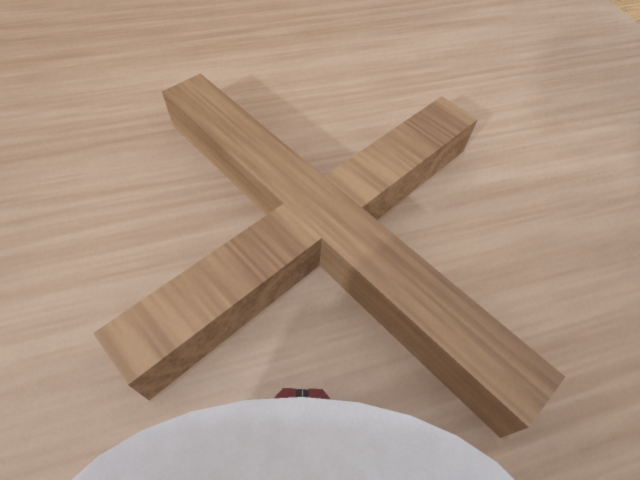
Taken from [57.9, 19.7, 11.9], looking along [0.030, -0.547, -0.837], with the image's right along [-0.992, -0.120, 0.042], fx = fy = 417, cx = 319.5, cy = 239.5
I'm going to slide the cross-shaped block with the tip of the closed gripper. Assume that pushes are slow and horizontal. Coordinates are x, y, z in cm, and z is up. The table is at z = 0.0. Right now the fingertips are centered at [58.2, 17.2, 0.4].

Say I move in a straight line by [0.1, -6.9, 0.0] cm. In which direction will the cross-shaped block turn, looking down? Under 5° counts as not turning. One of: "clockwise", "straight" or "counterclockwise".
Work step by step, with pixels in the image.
The push goes from [302, 396] to [326, 195].
In the image, it goes mostly up.
The center of mass is at [321, 220]. Projected to the push's height, it's at [321, 228].
The push's line passes through the center of mass.
Pushing up, through the center of mass, slides it with almost no turn.
Answer: straight
